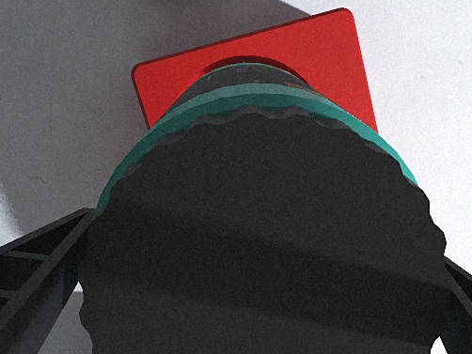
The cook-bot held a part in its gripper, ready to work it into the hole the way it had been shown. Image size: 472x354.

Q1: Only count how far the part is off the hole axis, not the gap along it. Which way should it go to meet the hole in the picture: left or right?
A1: Right
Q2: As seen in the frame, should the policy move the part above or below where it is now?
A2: Below
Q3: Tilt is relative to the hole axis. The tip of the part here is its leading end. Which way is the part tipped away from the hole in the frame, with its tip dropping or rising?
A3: rising
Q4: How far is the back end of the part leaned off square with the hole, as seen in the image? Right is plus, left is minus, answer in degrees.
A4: -6°
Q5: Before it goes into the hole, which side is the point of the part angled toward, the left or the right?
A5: It's angled toward the right.
